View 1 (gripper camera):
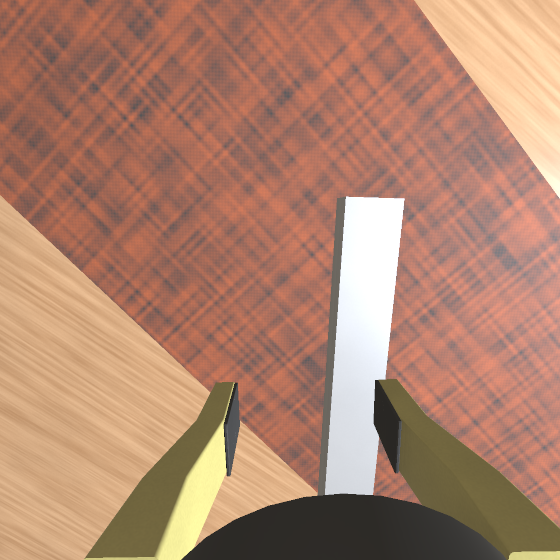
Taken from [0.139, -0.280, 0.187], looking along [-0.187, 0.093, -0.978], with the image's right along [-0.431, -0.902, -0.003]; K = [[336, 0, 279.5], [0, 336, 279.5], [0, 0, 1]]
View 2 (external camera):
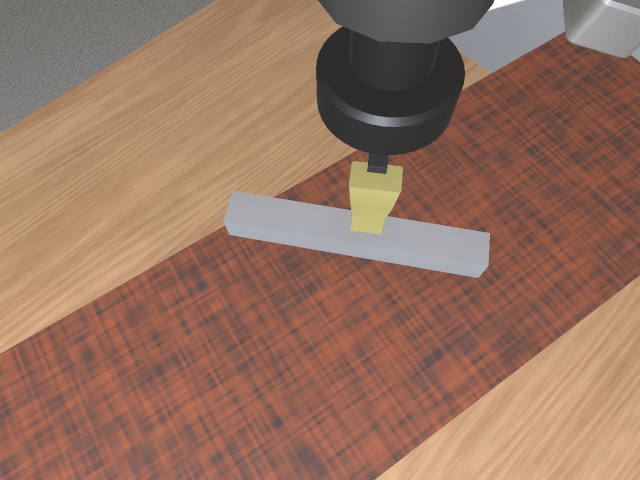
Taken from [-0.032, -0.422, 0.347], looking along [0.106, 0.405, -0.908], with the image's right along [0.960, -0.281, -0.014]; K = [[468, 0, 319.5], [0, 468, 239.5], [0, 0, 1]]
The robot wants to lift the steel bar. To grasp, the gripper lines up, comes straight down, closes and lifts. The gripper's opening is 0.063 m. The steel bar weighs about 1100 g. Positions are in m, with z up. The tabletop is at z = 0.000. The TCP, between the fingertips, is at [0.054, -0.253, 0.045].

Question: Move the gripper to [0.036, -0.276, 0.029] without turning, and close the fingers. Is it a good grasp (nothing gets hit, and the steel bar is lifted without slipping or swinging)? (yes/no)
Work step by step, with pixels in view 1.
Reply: Open fingertips: [298, 395] and [420, 393]
Their height above the table: 0.029 m
Way in: clear.
Between the pads: nothing. They close 0.003 m short of it.
Answer: no

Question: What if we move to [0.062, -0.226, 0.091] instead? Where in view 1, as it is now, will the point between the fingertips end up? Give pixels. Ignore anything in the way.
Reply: [234, 488]

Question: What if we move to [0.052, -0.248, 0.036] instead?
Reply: [298, 399]
